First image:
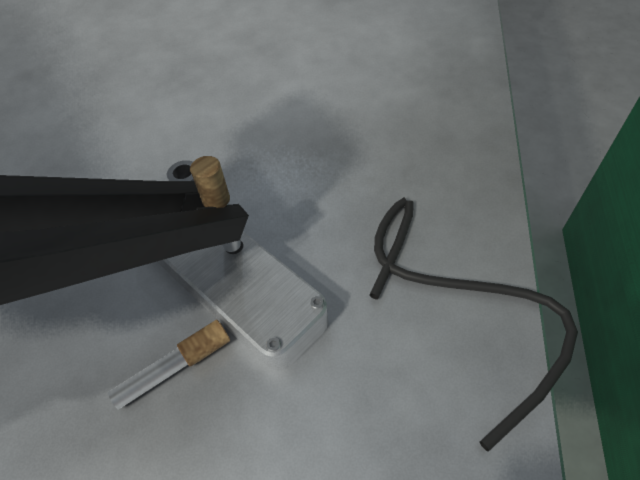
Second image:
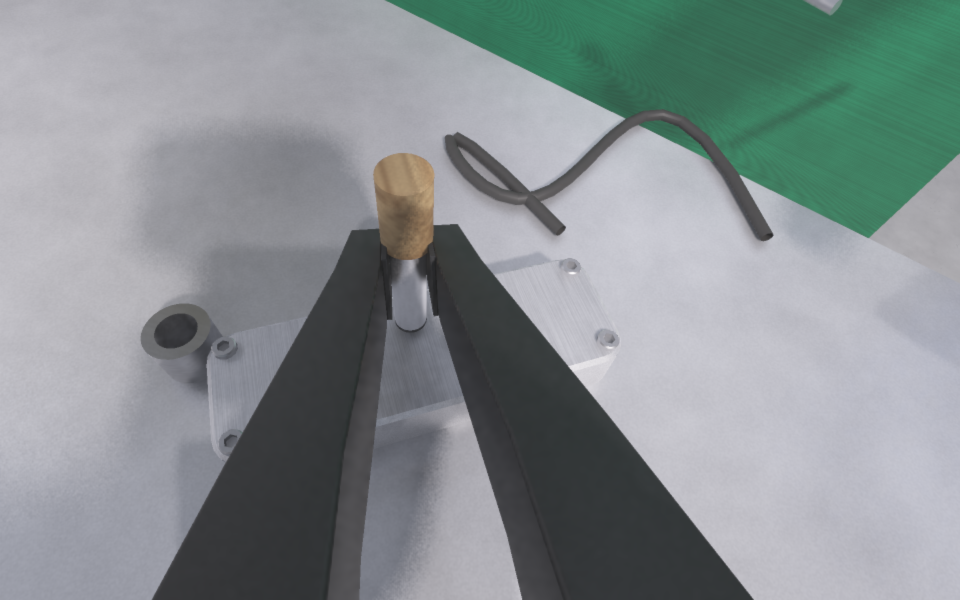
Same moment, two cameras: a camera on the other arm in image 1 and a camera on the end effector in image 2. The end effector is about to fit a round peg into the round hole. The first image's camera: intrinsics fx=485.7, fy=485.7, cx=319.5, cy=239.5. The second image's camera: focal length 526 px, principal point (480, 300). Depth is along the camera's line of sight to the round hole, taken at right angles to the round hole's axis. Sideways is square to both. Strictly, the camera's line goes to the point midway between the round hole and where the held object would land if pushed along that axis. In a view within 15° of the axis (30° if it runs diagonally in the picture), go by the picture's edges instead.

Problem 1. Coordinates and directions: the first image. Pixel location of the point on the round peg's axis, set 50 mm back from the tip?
(208, 175)
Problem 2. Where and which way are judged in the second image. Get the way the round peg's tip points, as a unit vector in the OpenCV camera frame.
[-0.09, 0.55, 0.83]
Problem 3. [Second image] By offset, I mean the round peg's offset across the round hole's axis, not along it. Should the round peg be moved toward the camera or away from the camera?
away from the camera
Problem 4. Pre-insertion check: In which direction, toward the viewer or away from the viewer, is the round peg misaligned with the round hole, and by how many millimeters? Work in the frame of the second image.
Toward the viewer, 1 mm
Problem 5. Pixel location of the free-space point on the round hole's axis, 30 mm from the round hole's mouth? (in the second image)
(406, 256)
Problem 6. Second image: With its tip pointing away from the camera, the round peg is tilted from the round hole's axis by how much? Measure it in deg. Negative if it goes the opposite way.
0
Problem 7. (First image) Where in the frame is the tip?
(231, 244)
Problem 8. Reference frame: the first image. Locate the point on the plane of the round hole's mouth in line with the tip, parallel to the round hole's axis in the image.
(232, 247)
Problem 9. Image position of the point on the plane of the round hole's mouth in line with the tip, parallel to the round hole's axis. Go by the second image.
(411, 321)
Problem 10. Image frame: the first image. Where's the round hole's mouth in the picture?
(234, 246)
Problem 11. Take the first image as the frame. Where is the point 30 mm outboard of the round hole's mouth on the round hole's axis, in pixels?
(221, 208)
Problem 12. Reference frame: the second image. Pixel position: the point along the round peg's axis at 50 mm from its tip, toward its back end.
(404, 192)
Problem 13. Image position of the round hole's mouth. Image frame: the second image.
(410, 318)
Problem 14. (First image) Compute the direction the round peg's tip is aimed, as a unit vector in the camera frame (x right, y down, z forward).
[0.05, 0.58, 0.82]
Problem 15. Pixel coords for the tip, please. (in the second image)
(410, 316)
